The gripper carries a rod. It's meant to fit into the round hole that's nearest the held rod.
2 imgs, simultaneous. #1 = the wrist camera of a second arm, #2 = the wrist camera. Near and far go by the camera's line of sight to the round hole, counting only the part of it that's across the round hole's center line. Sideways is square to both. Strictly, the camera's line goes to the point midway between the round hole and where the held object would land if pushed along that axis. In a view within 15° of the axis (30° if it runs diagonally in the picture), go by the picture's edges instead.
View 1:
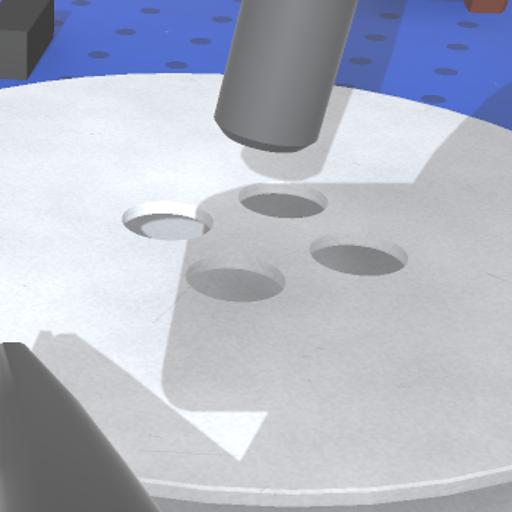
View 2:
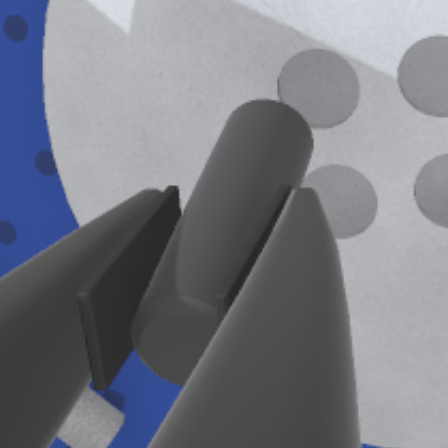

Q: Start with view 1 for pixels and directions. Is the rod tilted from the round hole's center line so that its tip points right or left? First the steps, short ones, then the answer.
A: Tip at (262, 137)
10 mm back along its center line: (279, 73)
If it were straight, that would be at (270, 73)
The difference has a component of 9.7 px right
At about 6.88 px/mm, that's 9.7 / 6.88 = 1.4 mm
Its back end leans asin(1.4 / 10) = 8° that way, so its tip points left
Answer: left

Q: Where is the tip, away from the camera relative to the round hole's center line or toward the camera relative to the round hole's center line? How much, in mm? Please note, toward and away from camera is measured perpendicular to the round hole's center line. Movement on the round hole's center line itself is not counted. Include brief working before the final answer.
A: View 1: tip at (262, 137), round hole at (235, 278)
View 2: tip at (270, 135), round hole at (318, 89)
Let g be the gap along the axis, d the offset away from view 1's camera, and s the offset to the right in view 1
s ≈ 1.8 mm
In view 1 it looks 21.6 mm out along the axis: 0.89 g + 0.46 d = 21.6
In view 2 it looks -3.3 mm across the axis (right is positive): 1.0 d + 0.08 s = -3.3
Solving: g = 26.0 mm, d = -3.4 mm
Answer: 3.4 mm toward

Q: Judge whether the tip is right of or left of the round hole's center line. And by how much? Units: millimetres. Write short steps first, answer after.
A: Tip at (262, 137), round hole at (235, 278)
Gap along the axis ≈ 26.1 mm
Pushed straight in, it lands at (245, 288)
Its miss has a component of 11.4 px right
Scale that way ≈ 6.18 px/mm
Offset = 11.4 / 6.18 = 1.8 mm
Answer: 1.8 mm right

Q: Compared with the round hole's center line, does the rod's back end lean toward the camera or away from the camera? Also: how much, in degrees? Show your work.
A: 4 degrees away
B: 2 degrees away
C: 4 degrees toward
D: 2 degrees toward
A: Tip at (262, 137)
10 mm back along its center line: (279, 73)
If it were straight, that would be at (270, 73)
The difference has a component of 1.5 px away from the camera
At about 2.22 px/mm, that's 1.5 / 2.22 = 0.7 mm
Its back end leans asin(0.7 / 10) = 4° that way, so its tip points toward the camera
Answer: A
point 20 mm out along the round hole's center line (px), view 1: (247, 165)
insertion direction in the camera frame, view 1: [0.01, 0.84, 0.54]
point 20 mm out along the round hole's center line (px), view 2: (298, 123)
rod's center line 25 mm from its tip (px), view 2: (238, 213)
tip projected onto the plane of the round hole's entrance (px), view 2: (298, 89)

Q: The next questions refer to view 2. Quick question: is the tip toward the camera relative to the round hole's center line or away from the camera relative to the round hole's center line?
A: away

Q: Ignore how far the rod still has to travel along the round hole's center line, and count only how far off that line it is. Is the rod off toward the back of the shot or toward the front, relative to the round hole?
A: Toward the back
